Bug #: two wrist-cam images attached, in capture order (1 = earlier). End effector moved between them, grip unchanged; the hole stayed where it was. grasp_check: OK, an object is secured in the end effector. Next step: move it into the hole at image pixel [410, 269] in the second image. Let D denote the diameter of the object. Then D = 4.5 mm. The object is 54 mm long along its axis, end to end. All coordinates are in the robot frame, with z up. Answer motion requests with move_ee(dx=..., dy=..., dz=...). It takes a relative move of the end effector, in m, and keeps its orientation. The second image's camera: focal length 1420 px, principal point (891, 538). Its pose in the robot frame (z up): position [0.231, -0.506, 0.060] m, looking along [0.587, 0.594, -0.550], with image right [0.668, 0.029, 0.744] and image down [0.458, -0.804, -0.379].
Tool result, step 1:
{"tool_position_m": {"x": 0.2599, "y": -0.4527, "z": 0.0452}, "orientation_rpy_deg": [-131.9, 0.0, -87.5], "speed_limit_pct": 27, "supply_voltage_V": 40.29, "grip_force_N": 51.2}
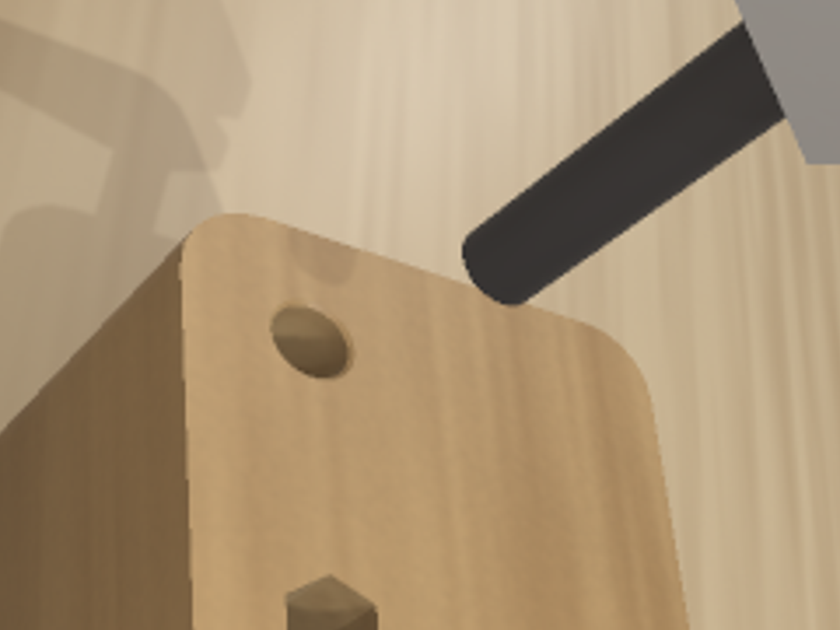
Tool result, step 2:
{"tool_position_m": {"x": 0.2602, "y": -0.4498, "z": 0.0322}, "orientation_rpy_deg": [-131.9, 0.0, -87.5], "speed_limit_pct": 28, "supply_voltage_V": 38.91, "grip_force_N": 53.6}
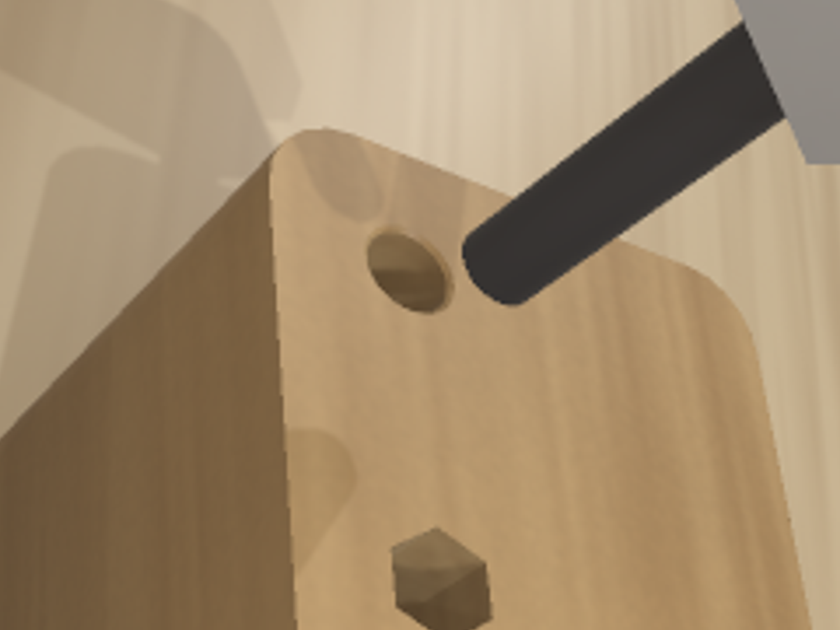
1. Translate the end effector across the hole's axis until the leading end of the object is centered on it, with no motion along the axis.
move_ee(dx=-0.0013, dy=0.0045, dz=0.0000)
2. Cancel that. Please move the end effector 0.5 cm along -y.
move_ee(dx=0.0000, dy=-0.0050, dz=0.0000)
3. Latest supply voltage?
38.91 V
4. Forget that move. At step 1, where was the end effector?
{"x": 0.2599, "y": -0.4527, "z": 0.0452}
